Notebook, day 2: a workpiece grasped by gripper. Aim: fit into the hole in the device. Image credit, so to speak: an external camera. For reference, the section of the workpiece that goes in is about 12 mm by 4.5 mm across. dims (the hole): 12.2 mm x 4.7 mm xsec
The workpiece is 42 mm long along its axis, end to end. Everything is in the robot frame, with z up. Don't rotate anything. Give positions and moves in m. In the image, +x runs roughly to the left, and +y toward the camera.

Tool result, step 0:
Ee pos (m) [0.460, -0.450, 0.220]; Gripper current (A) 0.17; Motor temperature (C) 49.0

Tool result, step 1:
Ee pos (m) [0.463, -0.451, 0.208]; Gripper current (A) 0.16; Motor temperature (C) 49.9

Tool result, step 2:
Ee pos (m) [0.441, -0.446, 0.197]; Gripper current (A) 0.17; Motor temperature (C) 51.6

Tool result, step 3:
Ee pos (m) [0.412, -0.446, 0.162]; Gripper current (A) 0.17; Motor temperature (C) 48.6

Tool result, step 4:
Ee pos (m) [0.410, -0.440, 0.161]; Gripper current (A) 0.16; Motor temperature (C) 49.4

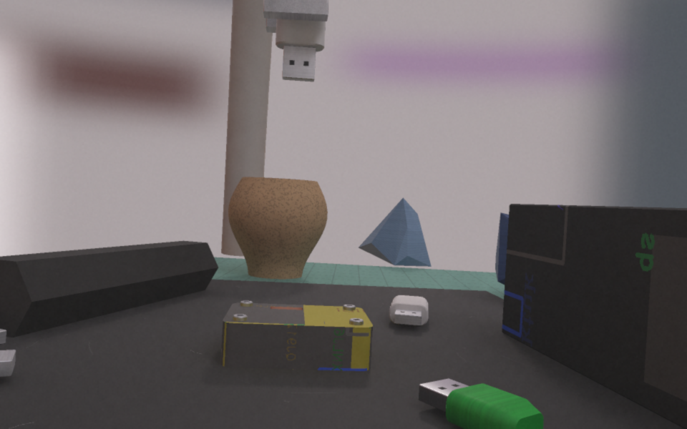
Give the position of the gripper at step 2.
[0.441, -0.446, 0.197]
